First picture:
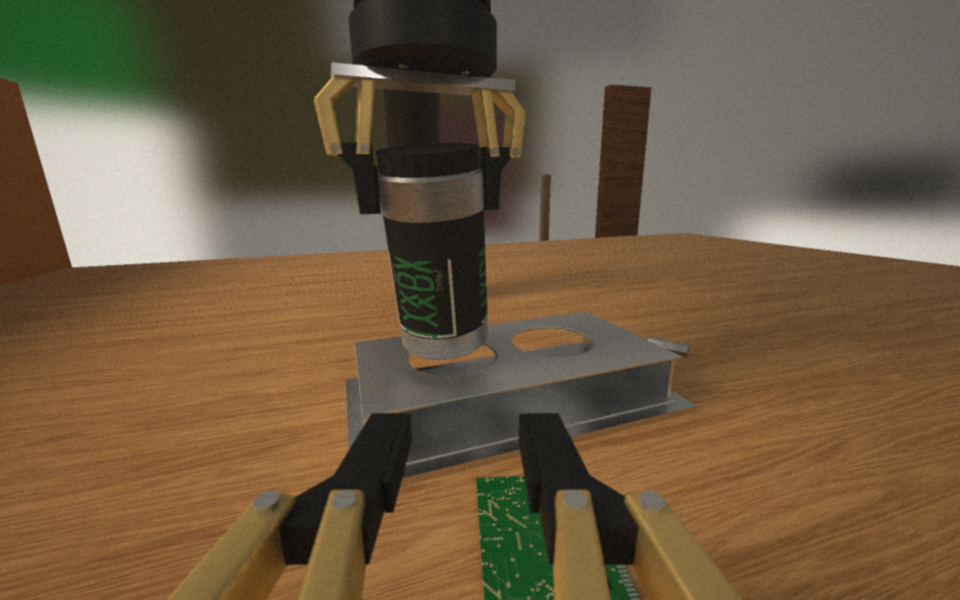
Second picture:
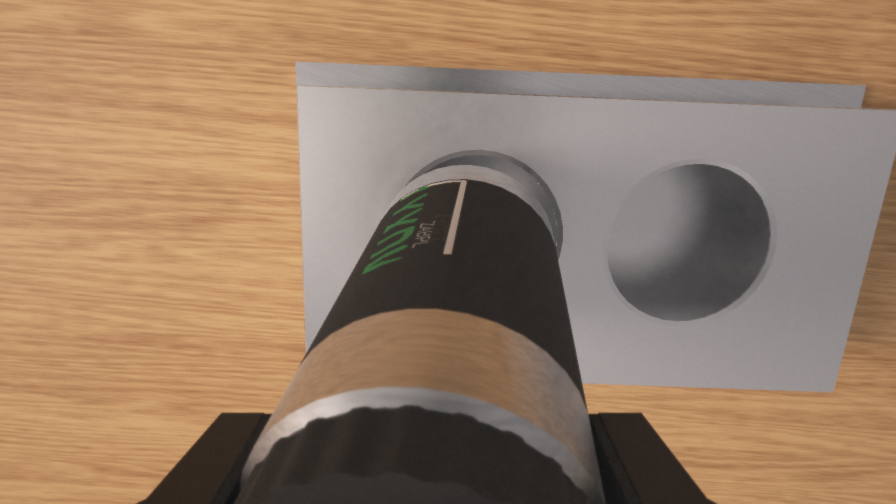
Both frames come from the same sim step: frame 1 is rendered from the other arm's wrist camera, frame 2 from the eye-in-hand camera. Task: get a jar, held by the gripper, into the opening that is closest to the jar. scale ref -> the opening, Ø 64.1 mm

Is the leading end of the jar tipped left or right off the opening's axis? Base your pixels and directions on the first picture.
right

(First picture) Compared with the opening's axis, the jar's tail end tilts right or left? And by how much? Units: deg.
3 deg left

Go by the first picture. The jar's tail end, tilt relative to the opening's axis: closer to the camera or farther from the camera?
closer

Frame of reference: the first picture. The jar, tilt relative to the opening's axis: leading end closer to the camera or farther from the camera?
farther

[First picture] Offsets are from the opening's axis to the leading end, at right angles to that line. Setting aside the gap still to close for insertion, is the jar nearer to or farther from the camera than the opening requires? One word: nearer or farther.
nearer

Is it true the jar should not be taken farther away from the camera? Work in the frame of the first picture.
No
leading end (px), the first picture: [445, 336]
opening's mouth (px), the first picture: [452, 355]
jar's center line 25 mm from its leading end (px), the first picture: [442, 306]
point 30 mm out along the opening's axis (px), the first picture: [450, 316]
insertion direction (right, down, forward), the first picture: [0.01, 0.96, 0.27]
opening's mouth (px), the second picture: [475, 238]
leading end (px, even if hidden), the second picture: [465, 247]
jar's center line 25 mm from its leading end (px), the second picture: [460, 280]
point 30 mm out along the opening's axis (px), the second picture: [480, 259]
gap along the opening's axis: 16 mm
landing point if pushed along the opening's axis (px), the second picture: [464, 236]
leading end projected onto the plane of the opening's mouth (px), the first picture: [446, 355]

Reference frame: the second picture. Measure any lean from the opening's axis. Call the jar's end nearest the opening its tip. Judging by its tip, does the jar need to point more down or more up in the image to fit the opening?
down

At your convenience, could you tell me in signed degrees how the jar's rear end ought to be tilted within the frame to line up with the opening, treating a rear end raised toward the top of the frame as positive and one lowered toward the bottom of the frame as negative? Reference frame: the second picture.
+10°
